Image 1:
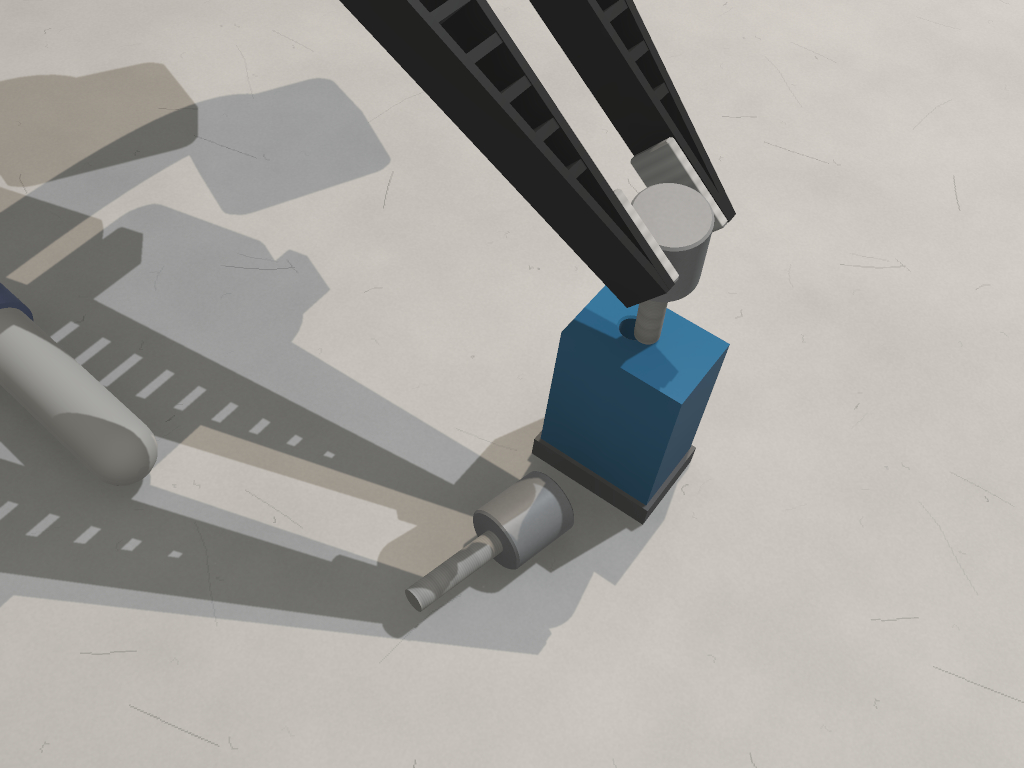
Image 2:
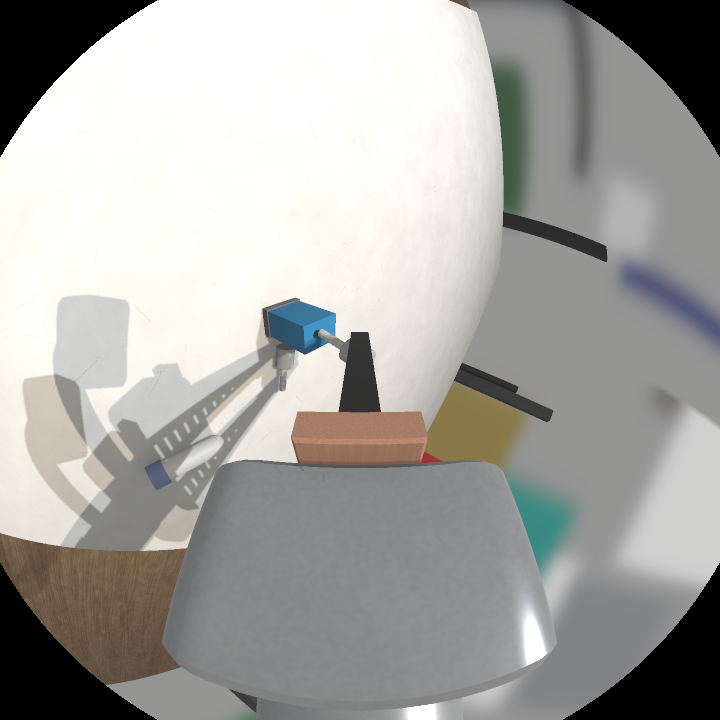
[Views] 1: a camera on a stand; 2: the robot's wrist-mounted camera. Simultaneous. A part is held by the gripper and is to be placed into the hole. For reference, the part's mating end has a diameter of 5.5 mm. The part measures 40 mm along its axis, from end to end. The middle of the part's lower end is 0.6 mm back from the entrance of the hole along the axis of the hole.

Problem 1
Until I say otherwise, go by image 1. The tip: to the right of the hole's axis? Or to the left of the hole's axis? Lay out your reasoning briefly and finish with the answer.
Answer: Tip at (647, 333), hole at (633, 327)
Gap along the axis ≈ 0.6 mm
Pushed straight in, it lands at (646, 334)
Its miss has a component of 15.0 px right
Scale that way ≈ 4.81 px/mm
Offset = 15.0 / 4.81 = 3.1 mm
Final answer: Right
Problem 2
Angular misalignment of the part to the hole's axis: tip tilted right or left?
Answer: Right
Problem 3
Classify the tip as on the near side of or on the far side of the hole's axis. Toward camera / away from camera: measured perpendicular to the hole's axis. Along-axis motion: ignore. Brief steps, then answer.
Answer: Image 1: tip at (647, 333), hole at (633, 327)
Image 2: tip at (321, 332), hole at (316, 334)
Let g be the gap along the axis, d the offset away from image 1's camera, and s the offset to the right in image 1
s ≈ 3.1 mm
In image 1 it looks -0.4 mm out along the axis: 0.66 g + 0.75 d - 0.01 s = -0.4
In image 2 it looks 2.1 mm out along the axis: 0.76 g - 0.54 d + 0.36 s = 2.1
Solving: g = 0.6 mm, d = -1.0 mm
Final answer: Near side
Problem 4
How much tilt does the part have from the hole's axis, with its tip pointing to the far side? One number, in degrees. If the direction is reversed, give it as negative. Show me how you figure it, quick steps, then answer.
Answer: Tip at (647, 333)
30 mm back along its center line: (665, 246)
If it were straight, that would be at (676, 231)
The difference has a component of 16.6 px to the near side
At about 3.77 px/mm, that's 16.6 / 3.77 = 4.4 mm
Its rear end leans asin(4.4 / 30) = 8° that way, so its tip points to the far side
Final answer: 8
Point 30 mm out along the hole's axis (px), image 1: (660, 225)
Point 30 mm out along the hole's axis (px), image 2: (352, 350)
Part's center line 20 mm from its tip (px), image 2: (343, 346)
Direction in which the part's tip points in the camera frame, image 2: [-0.78, -0.49, 0.40]
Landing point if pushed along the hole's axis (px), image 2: (320, 332)
